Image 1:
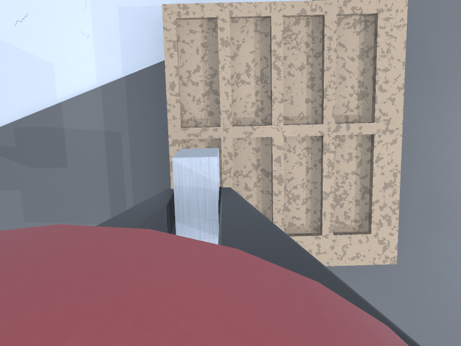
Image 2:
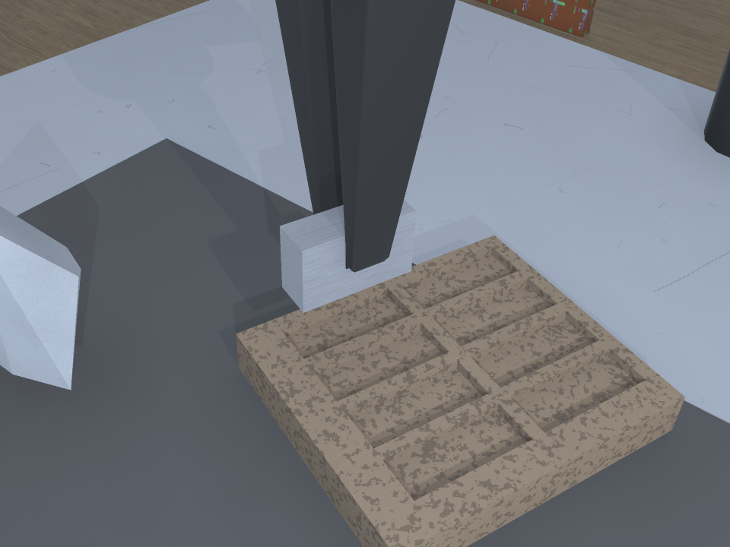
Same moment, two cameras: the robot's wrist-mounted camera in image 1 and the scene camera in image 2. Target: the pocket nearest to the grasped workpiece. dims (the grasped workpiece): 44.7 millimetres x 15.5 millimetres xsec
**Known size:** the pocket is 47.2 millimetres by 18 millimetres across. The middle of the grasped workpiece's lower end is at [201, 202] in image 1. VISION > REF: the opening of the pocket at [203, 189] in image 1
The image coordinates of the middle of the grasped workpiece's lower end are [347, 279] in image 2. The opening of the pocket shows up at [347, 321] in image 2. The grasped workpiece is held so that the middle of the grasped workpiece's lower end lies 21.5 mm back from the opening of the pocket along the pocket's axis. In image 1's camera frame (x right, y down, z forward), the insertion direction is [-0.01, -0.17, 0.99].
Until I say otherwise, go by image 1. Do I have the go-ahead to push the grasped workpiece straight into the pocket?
Yes. It's lined up and straight, so push it straight in.
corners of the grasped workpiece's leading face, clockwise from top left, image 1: [180, 148], [218, 147], [222, 253], [185, 254]
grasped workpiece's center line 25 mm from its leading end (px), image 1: [197, 219]
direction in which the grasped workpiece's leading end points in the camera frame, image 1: [-0.01, -0.17, 0.99]
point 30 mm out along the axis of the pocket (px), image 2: [349, 259]
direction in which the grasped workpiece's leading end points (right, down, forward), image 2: [-0.03, 0.76, 0.64]
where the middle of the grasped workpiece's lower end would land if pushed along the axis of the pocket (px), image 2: [346, 322]
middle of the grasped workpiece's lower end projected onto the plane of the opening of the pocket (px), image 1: [204, 191]
